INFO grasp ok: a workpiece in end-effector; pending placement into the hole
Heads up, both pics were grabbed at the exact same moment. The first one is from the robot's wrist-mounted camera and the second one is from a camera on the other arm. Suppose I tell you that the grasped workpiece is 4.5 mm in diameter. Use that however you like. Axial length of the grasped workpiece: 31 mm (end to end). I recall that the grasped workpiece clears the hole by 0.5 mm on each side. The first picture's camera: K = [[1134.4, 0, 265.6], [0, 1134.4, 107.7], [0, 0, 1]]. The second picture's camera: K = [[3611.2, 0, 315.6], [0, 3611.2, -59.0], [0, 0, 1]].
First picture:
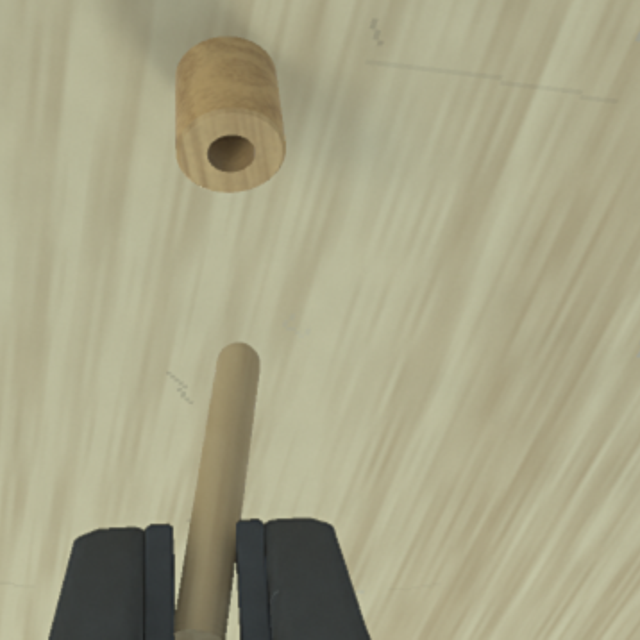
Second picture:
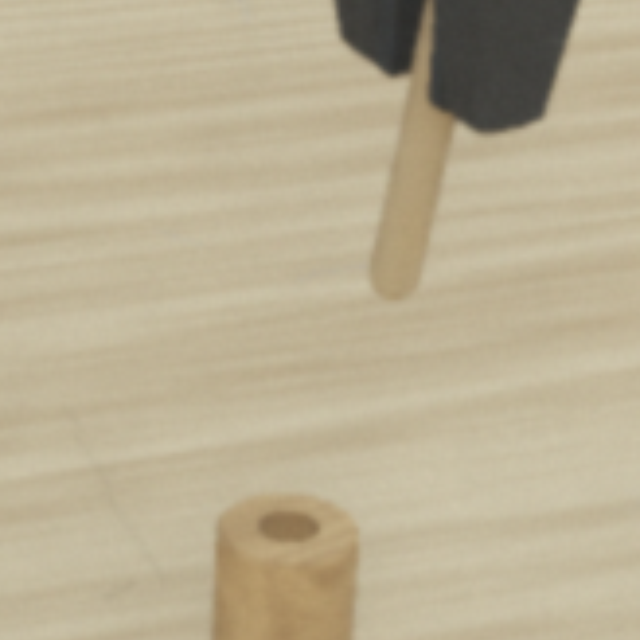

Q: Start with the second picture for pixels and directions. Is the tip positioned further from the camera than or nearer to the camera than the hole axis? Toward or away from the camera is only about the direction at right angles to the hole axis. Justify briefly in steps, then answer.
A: The second picture: tip at (389, 295), hole at (288, 526)
The first picture: tip at (241, 347), hole at (231, 153)
Let g be the gap along the axis, d the offset away from the second picture's camera, and s the offset to the right in the second picture
s ≈ 7.6 mm
In the second picture it looks 20.1 mm out along the axis: 0.86 g + 0.5 d - 0.01 s = 20.1
In the first picture it looks -0.4 mm across the axis (right is positive): 0.8 d - 0.59 s = -0.4
Solving: g = 20.5 mm, d = 5.1 mm
=> Further
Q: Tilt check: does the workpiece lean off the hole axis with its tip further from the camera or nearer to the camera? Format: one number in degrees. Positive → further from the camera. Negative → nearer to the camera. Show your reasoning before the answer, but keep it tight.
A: Tip at (389, 295)
10 mm back along its center line: (411, 198)
If it were straight, that would be at (396, 190)
The difference has a component of 5.8 px nearer to the camera
At about 4.97 px/mm, that's 5.8 / 4.97 = 1.2 mm
Its back end leans asin(1.2 / 10) = 7° that way, so its tip points further from the camera
=> 7
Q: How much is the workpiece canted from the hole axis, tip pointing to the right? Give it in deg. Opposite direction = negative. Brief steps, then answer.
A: Tip at (389, 295)
10 mm back along its center line: (411, 198)
If it were straight, that would be at (396, 190)
The difference has a component of 15.2 px to the right
At about 11.76 px/mm, that's 15.2 / 11.76 = 1.3 mm
Its back end leans asin(1.3 / 10) = 7° that way, so its tip points to the left
=> -7
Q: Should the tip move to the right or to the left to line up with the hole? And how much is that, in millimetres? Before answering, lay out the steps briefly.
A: Tip at (389, 295), hole at (288, 526)
Gap along the axis ≈ 20.3 mm
Pushed straight in, it lands at (376, 502)
Its miss has a component of 87.1 px to the right
Scale that way ≈ 11.42 px/mm
Offset = 87.1 / 11.42 = 7.6 mm
=> Left, 7.6 mm
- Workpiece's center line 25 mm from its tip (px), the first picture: (207, 577)
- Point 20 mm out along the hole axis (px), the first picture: (240, 283)
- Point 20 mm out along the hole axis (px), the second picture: (299, 320)
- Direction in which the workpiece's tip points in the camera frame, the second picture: [-0.17, 0.87, 0.46]
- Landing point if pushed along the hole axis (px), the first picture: (232, 213)
